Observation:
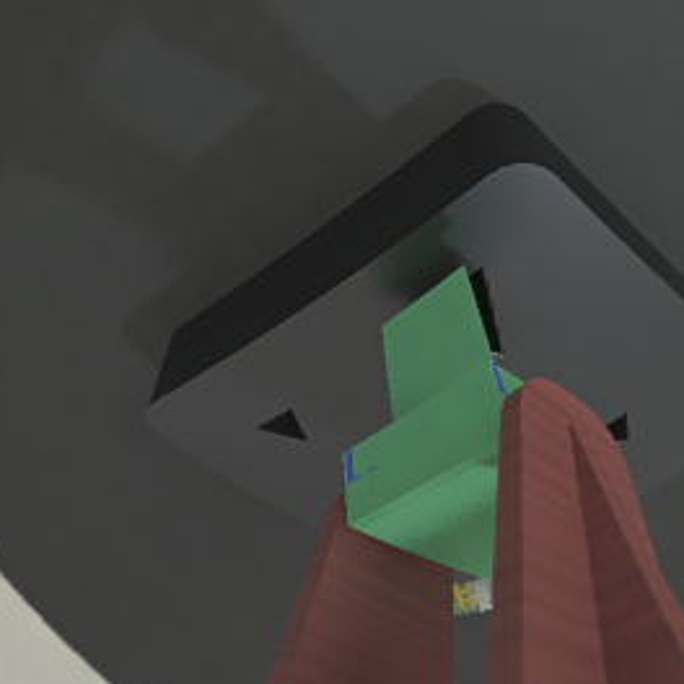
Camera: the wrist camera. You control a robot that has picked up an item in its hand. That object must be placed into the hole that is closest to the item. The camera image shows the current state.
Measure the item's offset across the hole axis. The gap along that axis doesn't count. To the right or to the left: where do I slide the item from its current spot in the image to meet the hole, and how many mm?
To the right, 2.4 mm
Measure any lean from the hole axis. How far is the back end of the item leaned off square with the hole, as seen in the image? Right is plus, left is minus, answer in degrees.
2.9°
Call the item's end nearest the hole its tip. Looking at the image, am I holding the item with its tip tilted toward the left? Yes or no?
Yes
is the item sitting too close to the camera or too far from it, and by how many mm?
too close to the camera, 6.8 mm
